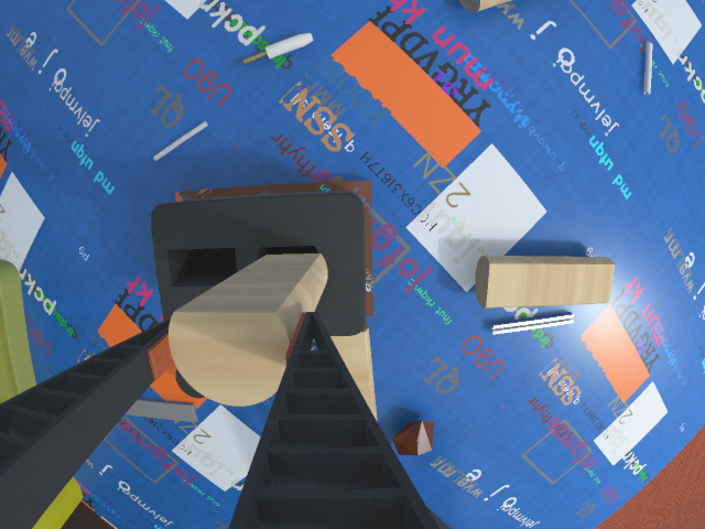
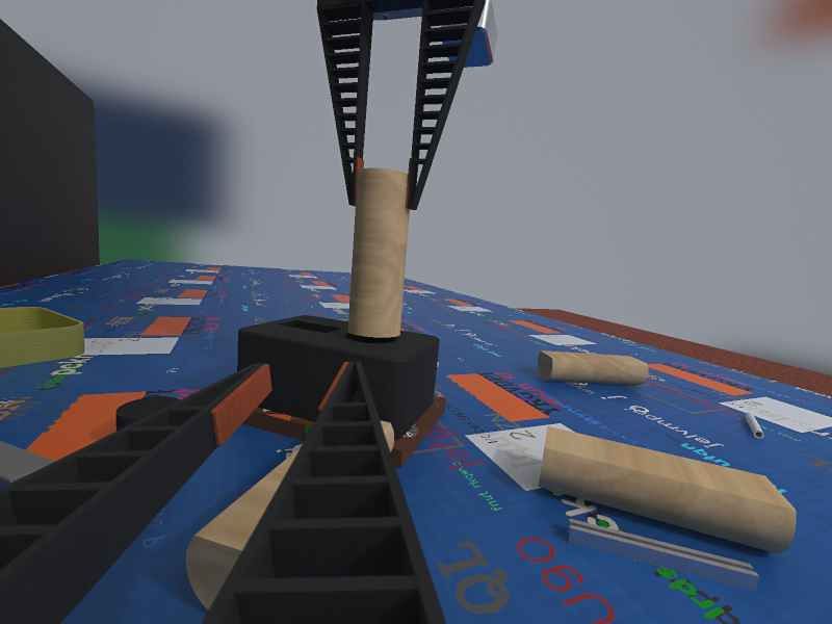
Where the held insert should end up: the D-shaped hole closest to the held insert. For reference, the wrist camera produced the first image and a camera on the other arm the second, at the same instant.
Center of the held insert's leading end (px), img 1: (294, 273)
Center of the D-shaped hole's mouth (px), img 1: (288, 265)
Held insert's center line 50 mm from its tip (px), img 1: (272, 297)
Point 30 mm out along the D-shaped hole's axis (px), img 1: (277, 279)
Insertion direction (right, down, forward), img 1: [0.00, -0.21, 0.98]
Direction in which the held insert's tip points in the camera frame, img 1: [0.03, -0.17, 0.98]
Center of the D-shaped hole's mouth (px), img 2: (370, 337)
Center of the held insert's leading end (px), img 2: (374, 332)
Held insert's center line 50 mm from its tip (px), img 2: (379, 258)
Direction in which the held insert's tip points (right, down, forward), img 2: [-0.08, 0.99, 0.11]
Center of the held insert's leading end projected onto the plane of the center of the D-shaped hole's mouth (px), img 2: (373, 338)
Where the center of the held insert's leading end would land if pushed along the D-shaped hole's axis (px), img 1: (295, 271)
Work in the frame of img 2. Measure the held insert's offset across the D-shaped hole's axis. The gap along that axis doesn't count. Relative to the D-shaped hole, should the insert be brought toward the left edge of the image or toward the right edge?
It should be brought toward the left edge.
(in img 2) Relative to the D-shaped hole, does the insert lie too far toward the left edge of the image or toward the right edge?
It lies too far toward the right edge.
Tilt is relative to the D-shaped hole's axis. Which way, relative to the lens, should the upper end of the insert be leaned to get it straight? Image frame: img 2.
Toward the lens
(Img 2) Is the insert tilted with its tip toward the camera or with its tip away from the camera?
It's tilted 2.8° with its tip toward the camera.
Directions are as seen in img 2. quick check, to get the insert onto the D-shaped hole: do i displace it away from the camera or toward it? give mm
away from the camera, 4 mm
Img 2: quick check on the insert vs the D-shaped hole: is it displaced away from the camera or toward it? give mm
toward the camera, 4 mm
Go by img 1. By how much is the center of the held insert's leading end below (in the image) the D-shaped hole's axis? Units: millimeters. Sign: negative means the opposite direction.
+3
